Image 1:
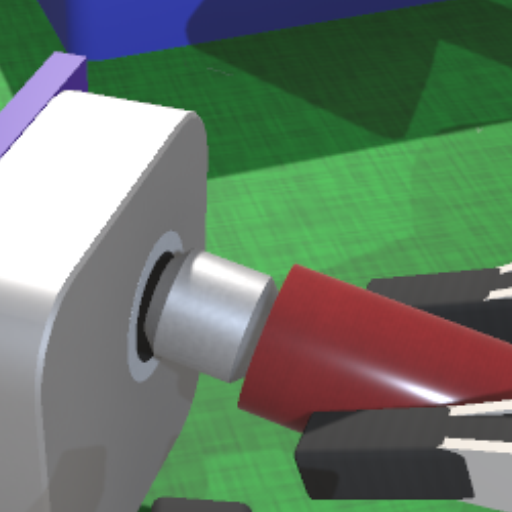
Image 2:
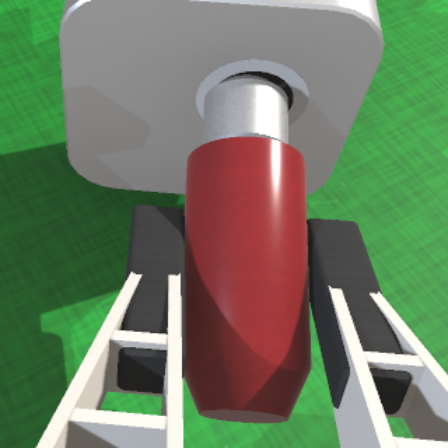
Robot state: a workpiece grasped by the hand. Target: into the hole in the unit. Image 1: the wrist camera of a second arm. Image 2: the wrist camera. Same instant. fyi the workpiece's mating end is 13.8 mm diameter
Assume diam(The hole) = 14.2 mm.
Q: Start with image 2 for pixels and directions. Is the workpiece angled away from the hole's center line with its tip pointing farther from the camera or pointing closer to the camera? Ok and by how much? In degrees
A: closer, 11°
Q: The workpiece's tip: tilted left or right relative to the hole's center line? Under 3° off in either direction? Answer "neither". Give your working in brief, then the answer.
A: Tip at (245, 91)
50 mm back along its center line: (243, 395)
If it were straight, that would be at (251, 376)
The difference has a component of 9.4 px left
At about 7.66 px/mm, that's 9.4 / 7.66 = 1.2 mm
Its rear end leans asin(1.2 / 50) = 1° that way, so its tip points right
Answer: neither
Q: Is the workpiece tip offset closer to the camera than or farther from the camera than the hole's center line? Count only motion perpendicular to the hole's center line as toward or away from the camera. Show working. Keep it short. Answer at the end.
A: Image 2: tip at (245, 91), hole at (251, 100)
Image 1: tip at (159, 295), hole at (156, 307)
Let g be the gap along the axis, d the offset away from image 2's camera, and s the offset to the right in image 2
s ≈ -1.0 mm
In image 2 it looks -1.6 mm out along the axis: 0.73 g + 0.68 d = -1.6
In image 1 it looks 0.1 mm out along the axis: 0.96 g + 0.22 d + 0.18 s = 0.1
Solving: g = 1.1 mm, d = -3.5 mm
Answer: closer
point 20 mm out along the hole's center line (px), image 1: (311, 342)
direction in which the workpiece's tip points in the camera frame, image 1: [-0.91, -0.37, 0.17]
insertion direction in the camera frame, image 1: [-0.92, -0.25, 0.31]
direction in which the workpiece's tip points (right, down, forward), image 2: [0.09, -0.90, 0.43]
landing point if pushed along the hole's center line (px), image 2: (245, 86)
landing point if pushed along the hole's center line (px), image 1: (151, 293)
